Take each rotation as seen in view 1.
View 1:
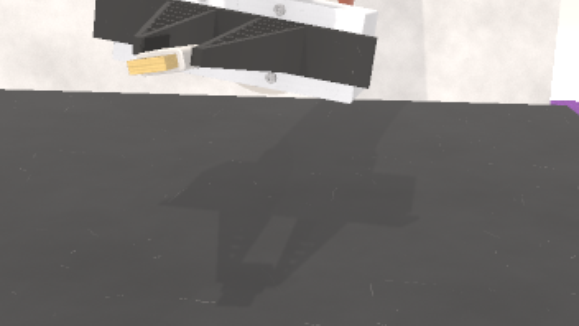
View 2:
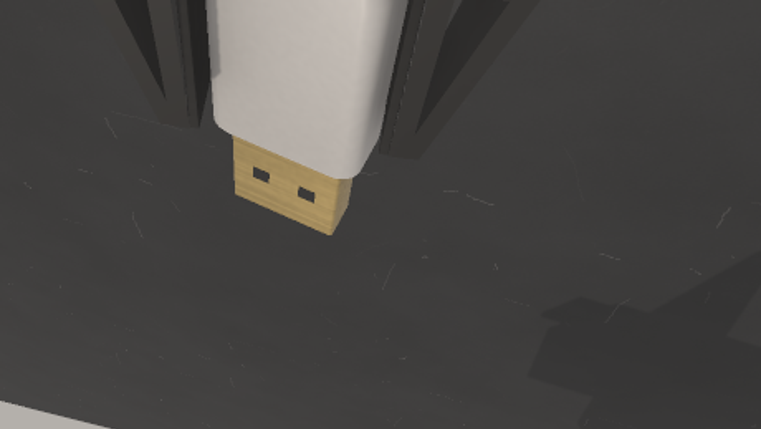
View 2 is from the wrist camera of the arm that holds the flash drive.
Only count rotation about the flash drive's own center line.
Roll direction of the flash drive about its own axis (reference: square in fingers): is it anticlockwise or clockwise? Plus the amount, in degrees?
Anticlockwise, 17 degrees

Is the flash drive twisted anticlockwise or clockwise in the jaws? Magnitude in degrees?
Anticlockwise, 17 degrees
